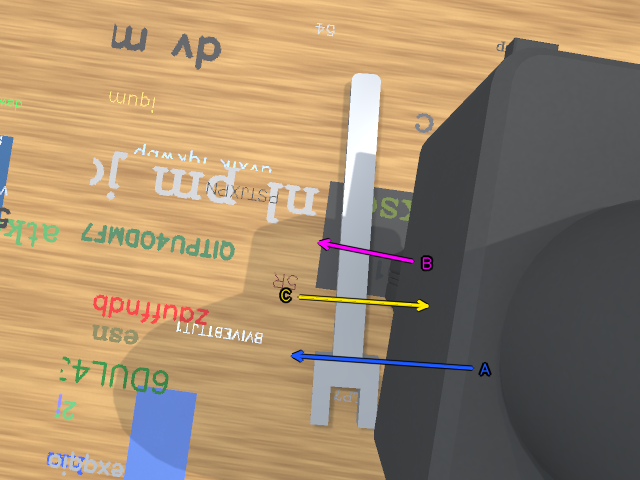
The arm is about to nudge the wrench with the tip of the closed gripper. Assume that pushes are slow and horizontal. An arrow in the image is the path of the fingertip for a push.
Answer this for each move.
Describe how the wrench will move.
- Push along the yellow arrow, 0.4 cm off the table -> It slides, and turns counterclockwise by about 35° (seen from above).
